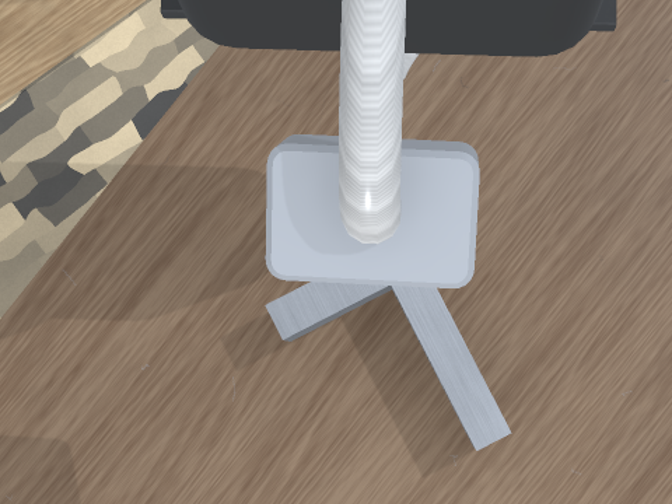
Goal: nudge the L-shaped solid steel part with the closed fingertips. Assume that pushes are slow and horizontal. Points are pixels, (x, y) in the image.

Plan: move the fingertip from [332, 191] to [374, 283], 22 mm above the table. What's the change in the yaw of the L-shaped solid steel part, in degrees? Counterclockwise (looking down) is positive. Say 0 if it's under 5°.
0
